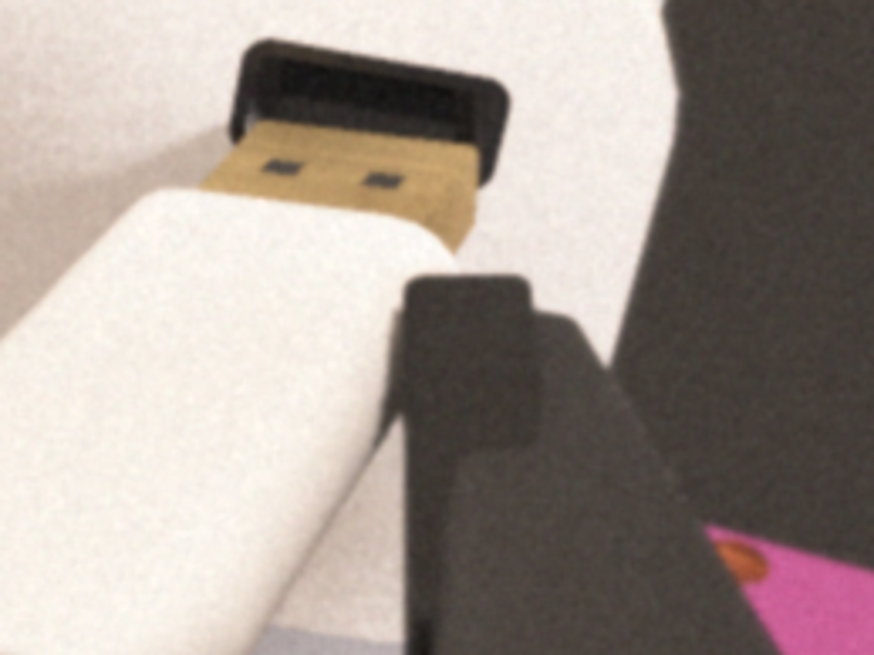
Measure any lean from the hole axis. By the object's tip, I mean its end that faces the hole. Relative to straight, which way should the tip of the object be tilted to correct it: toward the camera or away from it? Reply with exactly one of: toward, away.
toward

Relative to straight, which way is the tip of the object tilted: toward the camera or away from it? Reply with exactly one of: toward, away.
away

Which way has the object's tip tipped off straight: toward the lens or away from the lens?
Away from the lens, by 5°.

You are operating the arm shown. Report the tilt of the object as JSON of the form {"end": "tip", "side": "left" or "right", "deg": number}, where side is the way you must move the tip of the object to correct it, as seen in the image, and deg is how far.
{"end": "tip", "side": "left", "deg": 17}

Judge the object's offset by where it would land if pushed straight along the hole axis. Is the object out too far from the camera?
Yes

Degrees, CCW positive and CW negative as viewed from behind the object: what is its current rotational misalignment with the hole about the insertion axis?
12°

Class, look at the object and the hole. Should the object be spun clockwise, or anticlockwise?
clockwise

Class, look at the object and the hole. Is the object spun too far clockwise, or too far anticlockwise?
anticlockwise
